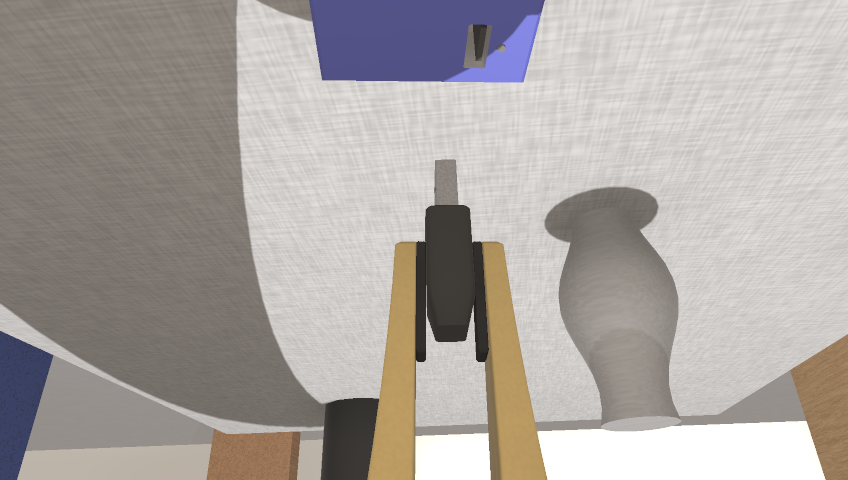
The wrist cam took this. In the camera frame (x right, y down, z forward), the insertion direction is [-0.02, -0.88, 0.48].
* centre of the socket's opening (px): (477, 47)
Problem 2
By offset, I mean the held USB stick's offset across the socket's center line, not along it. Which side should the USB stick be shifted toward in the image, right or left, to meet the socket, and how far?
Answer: Right, 9.0 mm
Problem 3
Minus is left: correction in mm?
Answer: 9.0 mm
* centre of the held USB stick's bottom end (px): (444, 175)
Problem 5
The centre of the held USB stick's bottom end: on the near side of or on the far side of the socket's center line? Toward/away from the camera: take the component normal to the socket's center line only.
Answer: far side
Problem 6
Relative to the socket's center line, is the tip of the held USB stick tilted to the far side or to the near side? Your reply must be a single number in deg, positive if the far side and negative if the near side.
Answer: 0
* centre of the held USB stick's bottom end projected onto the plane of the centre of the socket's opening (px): (441, 93)
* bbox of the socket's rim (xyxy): [463, 24, 492, 68]
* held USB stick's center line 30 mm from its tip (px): (450, 300)
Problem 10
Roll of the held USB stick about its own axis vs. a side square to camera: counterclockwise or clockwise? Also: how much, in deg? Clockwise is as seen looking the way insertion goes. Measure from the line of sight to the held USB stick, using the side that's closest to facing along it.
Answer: clockwise, 3 degrees
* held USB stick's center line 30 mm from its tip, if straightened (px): (450, 300)
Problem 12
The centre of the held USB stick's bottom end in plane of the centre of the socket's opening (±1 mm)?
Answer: no
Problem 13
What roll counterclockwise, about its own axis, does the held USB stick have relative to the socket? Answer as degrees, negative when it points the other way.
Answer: 2
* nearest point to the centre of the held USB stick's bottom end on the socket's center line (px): (484, 133)
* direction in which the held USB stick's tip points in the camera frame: [-0.02, -0.88, 0.48]
